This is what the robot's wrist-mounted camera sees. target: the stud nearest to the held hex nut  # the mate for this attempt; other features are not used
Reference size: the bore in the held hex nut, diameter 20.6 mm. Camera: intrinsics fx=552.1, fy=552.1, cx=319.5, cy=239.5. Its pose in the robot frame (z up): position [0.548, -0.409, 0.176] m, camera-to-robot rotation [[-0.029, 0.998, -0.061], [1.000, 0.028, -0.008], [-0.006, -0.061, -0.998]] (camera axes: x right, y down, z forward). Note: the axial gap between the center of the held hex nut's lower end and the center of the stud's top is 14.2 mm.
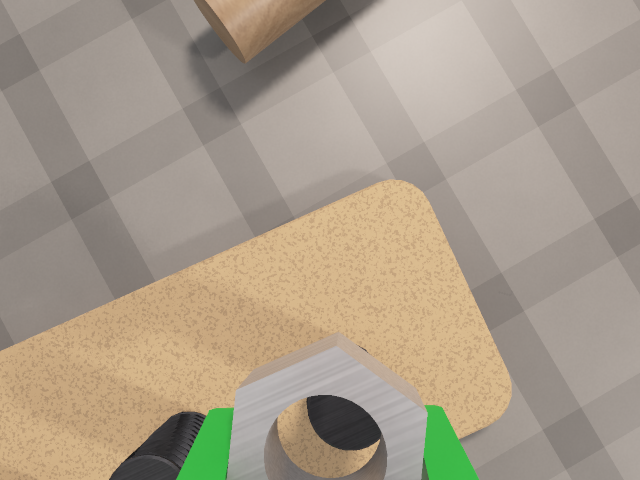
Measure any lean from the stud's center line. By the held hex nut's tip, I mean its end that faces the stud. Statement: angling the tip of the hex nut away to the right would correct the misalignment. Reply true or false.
false
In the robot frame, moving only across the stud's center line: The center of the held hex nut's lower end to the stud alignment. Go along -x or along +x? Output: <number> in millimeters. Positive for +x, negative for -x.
-0.2
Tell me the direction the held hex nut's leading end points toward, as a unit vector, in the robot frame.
[-0.04, 0.05, -1.00]
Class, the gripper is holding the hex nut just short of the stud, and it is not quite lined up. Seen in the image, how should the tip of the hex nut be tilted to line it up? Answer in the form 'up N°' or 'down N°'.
down 2°
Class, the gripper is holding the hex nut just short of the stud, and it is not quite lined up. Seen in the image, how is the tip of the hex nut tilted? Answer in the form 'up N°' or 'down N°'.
up 2°
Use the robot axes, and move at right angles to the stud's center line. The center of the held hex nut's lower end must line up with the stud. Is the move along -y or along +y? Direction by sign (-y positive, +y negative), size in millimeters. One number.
-4.9
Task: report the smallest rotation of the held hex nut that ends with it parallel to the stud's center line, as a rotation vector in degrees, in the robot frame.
[-3, -2, 0]
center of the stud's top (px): [350, 407]
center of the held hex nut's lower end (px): [329, 425]
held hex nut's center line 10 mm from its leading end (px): [327, 442]
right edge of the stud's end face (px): [391, 407]
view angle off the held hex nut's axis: 17 deg
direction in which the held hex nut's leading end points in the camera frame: [0.06, 0.02, 1.00]
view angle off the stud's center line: 14 deg
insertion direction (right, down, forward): [0.01, 0.06, 1.00]
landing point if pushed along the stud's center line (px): [328, 407]
